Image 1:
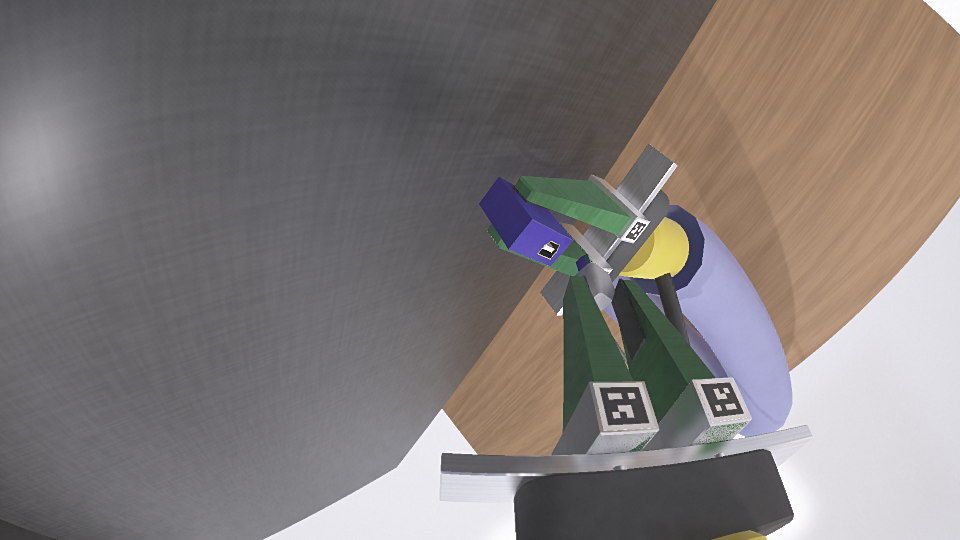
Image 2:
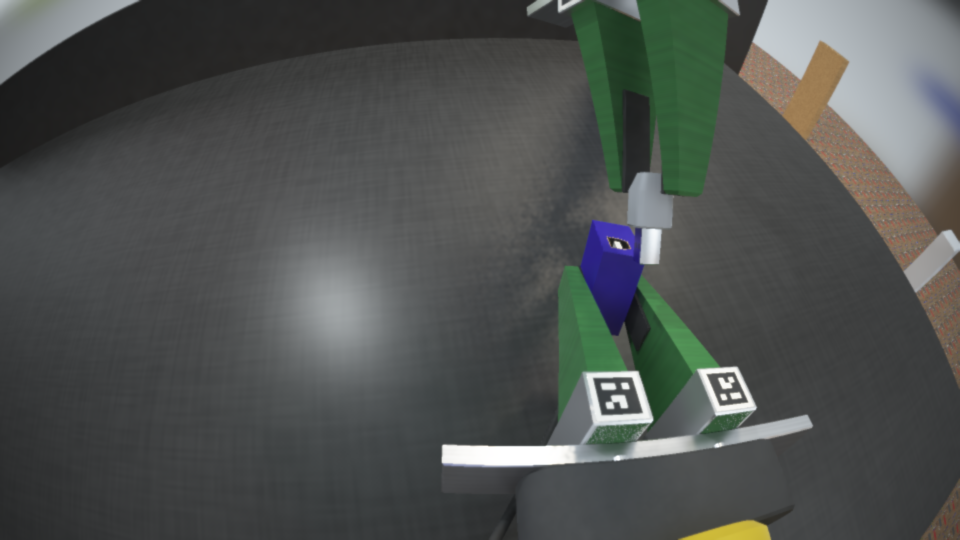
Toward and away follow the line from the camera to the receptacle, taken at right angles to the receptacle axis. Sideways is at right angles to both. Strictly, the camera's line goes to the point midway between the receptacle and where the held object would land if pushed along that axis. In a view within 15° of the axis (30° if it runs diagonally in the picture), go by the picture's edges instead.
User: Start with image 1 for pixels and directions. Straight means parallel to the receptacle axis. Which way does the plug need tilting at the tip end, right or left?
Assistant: Left
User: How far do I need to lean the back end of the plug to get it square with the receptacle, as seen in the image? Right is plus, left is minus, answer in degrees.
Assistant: 12°
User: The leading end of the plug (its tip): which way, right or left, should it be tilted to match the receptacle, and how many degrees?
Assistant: Left, 12°
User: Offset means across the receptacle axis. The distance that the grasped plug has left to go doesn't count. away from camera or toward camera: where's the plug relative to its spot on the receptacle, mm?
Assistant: away from camera, 19.1 mm
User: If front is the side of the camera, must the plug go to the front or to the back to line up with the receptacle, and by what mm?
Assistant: To the front, 19.1 mm.
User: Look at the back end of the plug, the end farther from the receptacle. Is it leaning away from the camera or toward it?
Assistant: Toward it
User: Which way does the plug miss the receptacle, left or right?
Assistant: right
